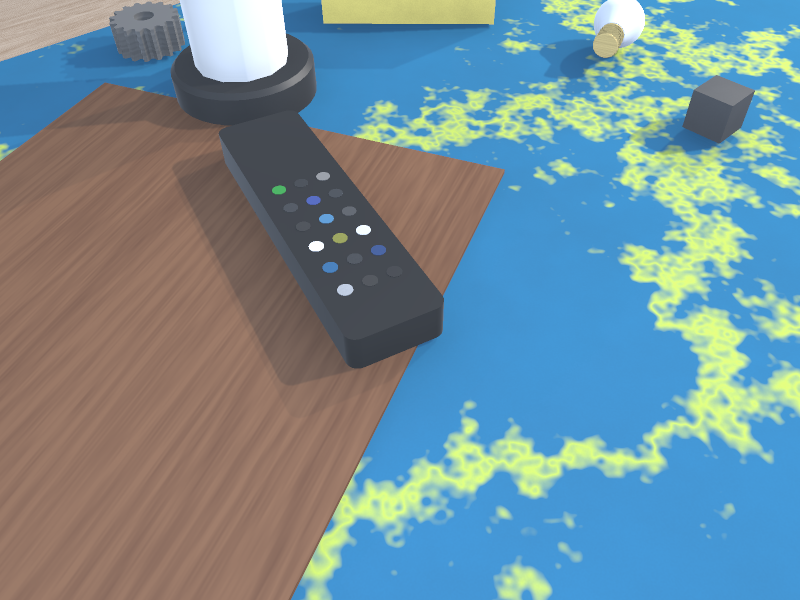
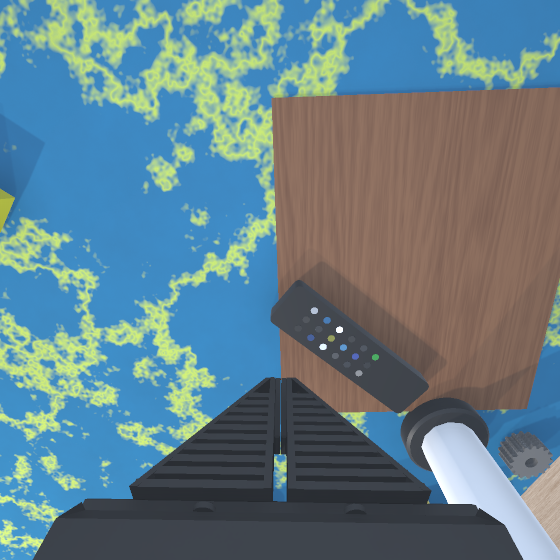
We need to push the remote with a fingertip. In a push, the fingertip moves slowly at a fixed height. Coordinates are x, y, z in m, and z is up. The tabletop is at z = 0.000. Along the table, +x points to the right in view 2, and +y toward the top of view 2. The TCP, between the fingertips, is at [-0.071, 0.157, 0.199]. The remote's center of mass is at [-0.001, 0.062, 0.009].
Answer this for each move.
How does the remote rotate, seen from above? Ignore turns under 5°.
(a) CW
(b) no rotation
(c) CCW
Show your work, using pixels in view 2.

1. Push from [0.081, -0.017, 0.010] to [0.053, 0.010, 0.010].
Center of mass: [350, 349]
Path: [420, 414] to [397, 393]
Looking along the push, its line passes 0.001 m left of the center of mass.
That leaves almost no lever to turn it.
Answer: b
